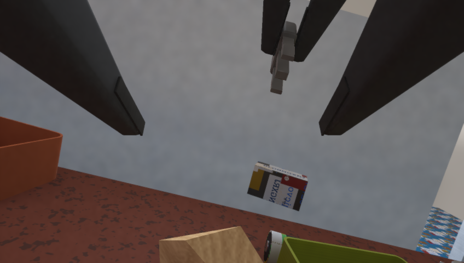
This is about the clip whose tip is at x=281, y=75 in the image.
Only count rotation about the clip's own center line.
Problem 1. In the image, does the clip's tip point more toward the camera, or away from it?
toward
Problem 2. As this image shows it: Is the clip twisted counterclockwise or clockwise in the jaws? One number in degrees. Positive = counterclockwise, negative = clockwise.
+1
